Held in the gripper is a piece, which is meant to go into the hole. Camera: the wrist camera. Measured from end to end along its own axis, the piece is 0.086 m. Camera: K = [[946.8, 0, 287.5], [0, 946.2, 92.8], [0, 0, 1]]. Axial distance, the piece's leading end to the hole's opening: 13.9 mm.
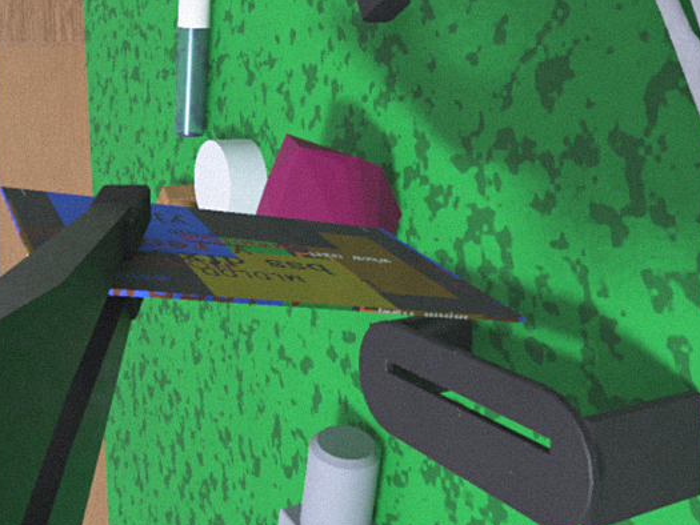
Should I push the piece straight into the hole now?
No. Tilt the piece's rear end 11° toward the bottom of the picture, pivoting on its leading end. Twist it 8° anticlockwise, as seen from its rear end. Shift the piece 27.2 mm toward the bottom of the picture and 23.4 mm further from the camera. Then push it straight in.
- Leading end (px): (444, 269)
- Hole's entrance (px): (458, 401)
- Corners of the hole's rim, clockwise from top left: (386, 359), (549, 439), (548, 454), (386, 371)
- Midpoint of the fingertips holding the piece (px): (127, 230)
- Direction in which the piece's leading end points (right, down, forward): [0.90, 0.15, 0.41]
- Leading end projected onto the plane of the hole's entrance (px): (497, 262)
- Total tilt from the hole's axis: 11°
